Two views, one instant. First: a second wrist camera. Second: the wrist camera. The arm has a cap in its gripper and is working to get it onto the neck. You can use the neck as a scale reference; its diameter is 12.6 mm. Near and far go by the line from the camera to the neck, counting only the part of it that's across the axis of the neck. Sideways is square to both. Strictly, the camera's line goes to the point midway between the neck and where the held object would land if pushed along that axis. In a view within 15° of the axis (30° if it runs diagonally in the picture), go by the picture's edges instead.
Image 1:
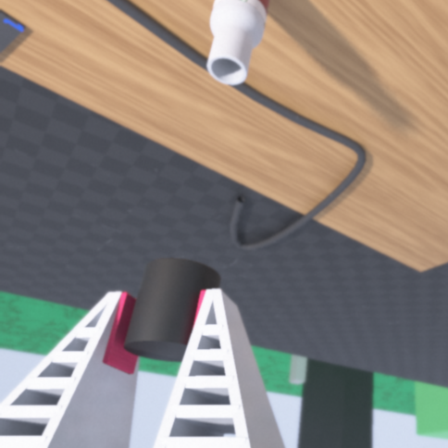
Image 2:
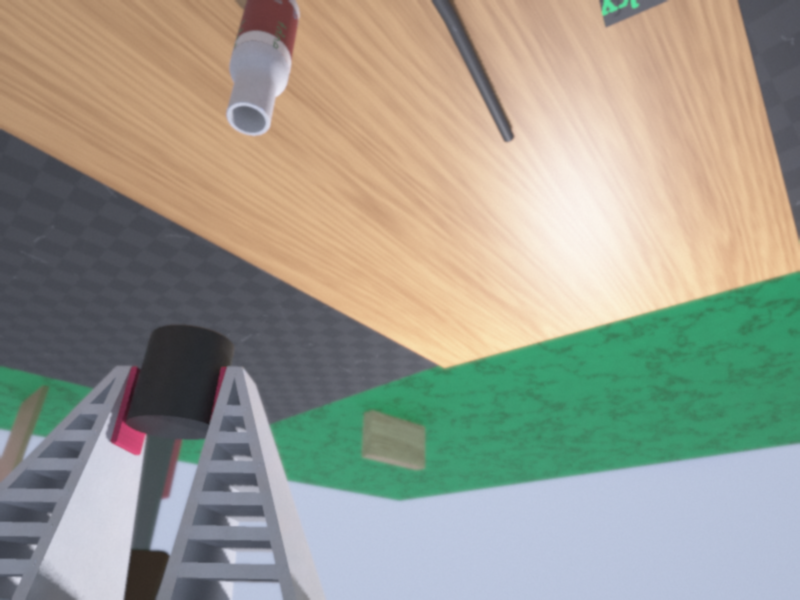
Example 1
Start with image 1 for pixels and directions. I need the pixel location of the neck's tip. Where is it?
[227, 70]
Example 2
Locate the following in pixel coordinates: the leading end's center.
[184, 273]
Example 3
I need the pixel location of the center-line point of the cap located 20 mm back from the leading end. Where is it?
[166, 351]
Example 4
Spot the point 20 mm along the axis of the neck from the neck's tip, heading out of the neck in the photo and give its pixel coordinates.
[216, 116]
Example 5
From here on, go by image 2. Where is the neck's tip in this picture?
[248, 119]
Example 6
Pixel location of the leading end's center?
[193, 341]
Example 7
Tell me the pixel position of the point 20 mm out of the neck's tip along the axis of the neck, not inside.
[236, 170]
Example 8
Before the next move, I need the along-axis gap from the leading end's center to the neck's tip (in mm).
72.6 mm
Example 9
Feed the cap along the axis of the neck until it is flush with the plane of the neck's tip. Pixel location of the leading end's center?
[245, 119]
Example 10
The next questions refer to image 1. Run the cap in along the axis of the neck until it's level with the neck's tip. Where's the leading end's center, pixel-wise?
[230, 70]
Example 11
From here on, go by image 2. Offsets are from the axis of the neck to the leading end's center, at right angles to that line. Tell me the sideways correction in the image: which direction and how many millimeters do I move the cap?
Right, 0.8 mm
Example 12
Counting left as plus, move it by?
-0.8 mm
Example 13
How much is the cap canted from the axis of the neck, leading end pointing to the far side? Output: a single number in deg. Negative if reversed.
0
